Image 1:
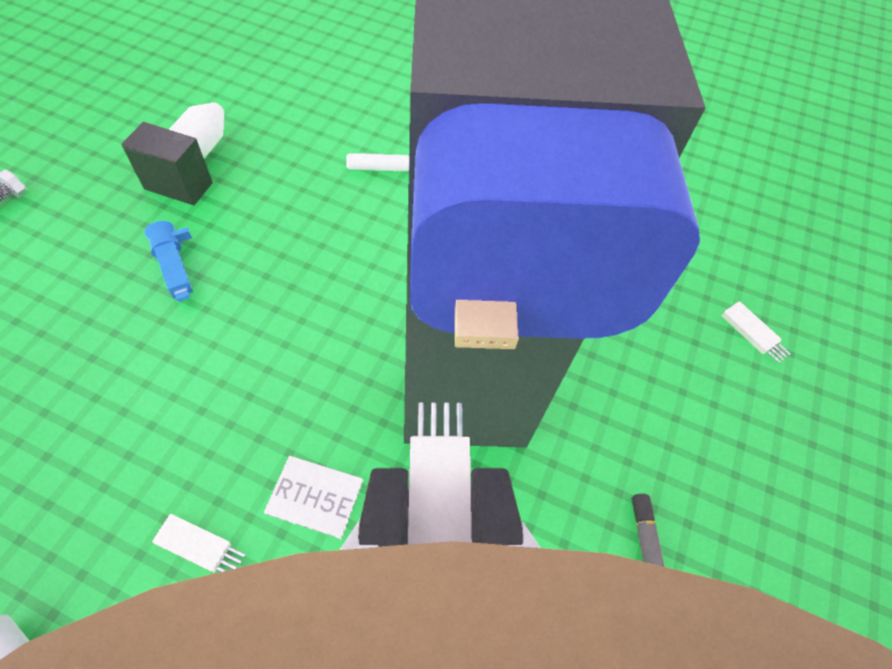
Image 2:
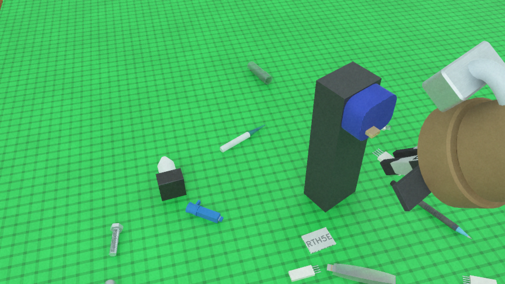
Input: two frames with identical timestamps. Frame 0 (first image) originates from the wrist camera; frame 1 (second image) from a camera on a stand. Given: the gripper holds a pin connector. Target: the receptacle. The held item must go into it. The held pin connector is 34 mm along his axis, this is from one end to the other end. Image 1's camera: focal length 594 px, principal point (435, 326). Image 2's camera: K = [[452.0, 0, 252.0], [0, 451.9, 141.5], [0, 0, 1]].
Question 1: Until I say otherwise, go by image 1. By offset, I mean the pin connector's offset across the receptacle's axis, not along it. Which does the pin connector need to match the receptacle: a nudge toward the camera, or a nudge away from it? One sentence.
It needs a nudge toward the camera.
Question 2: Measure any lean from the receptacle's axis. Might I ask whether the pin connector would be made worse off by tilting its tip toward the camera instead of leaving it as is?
Yes
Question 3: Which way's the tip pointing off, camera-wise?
Toward the camera.
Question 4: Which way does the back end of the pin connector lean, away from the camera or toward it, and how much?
Away from the camera, 3 degrees.
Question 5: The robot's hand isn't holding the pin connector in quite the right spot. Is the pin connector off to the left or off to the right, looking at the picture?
It's off to the left.
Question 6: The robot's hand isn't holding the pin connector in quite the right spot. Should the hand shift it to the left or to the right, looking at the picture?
It should shift it to the right.
